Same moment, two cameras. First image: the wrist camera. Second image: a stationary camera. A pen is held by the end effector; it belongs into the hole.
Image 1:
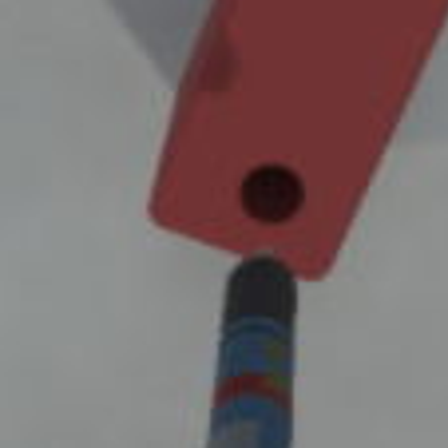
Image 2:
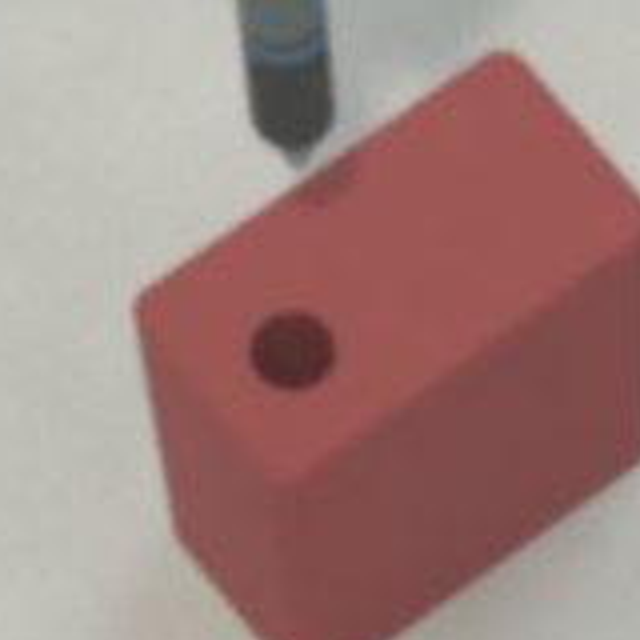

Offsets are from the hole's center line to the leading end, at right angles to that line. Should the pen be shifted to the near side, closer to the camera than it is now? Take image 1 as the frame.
No
